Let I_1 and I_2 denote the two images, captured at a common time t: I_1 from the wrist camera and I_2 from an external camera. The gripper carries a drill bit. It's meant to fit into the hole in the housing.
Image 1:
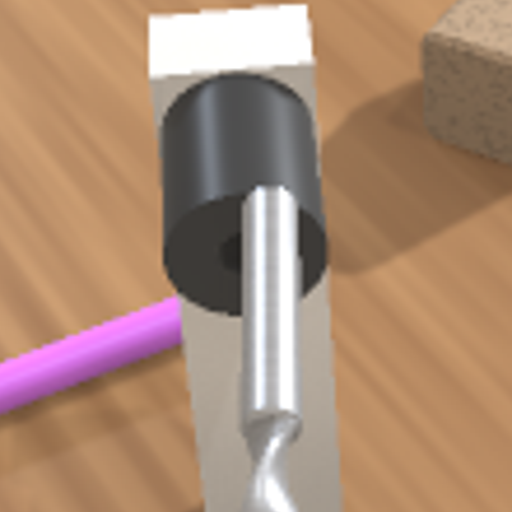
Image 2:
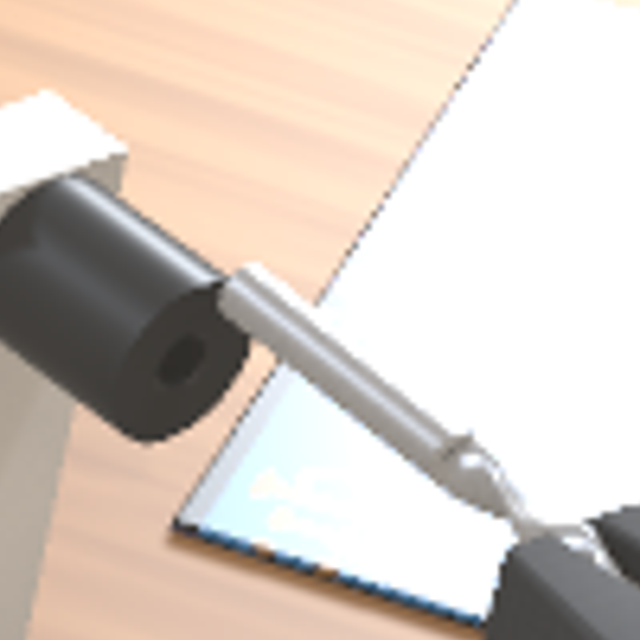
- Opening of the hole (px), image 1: [245, 256]
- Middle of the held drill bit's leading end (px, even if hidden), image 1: [270, 204]
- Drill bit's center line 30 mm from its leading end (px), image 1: [271, 456]
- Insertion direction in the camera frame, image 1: [-0.02, -0.60, 0.80]
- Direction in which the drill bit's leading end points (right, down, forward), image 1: [0.03, -0.61, 0.79]
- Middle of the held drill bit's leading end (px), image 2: [239, 287]
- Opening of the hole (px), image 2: [184, 362]
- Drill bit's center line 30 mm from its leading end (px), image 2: [477, 477]
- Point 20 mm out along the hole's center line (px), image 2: [348, 484]
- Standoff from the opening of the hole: 1.7 mm
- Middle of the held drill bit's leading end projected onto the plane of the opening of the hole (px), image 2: [225, 277]
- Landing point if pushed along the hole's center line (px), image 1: [269, 192]
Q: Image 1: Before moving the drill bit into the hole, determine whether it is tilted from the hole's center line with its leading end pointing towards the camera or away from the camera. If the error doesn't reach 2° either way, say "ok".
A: ok
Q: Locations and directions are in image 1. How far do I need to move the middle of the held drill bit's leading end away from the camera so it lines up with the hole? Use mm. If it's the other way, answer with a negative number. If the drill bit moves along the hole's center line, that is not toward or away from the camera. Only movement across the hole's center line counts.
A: 7.7
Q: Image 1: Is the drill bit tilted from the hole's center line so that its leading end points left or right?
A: Right
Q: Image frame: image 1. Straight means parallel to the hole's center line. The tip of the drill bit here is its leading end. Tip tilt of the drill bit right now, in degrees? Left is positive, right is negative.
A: -3°
